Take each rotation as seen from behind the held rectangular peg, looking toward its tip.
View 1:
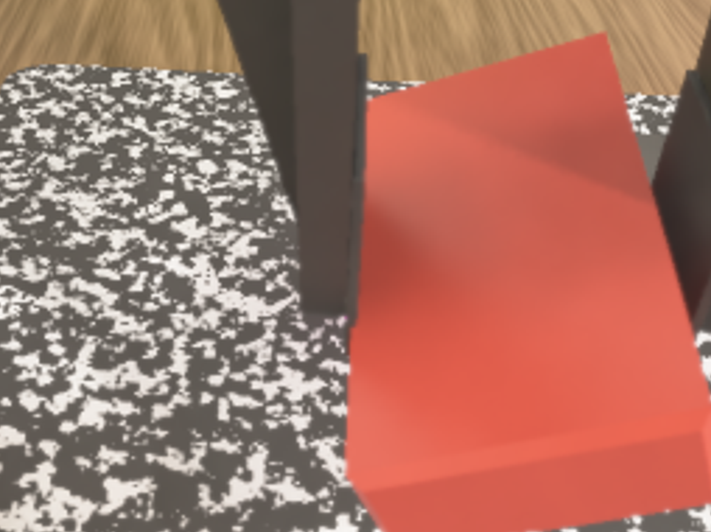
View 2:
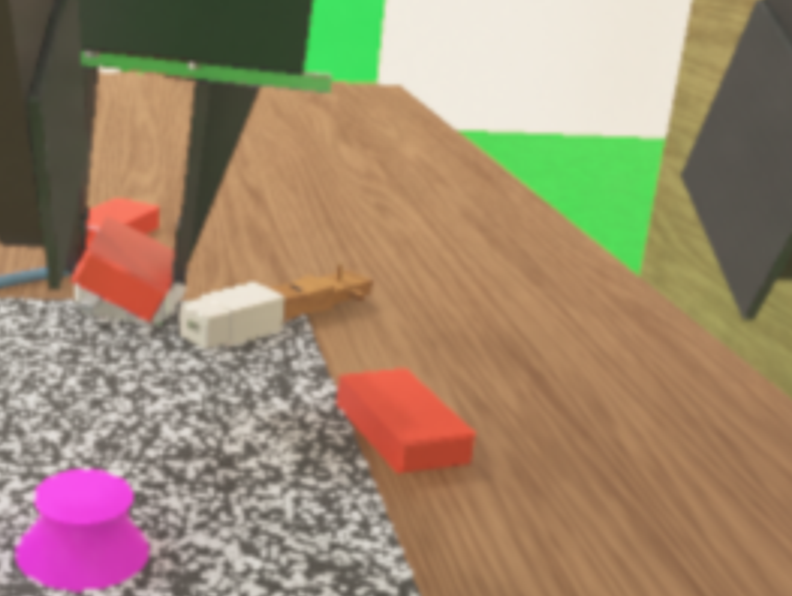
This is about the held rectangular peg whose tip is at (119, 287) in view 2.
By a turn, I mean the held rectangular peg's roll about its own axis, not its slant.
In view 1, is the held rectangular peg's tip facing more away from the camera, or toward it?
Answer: away

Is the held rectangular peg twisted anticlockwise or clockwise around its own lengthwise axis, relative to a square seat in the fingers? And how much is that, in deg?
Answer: anticlockwise, 22 deg
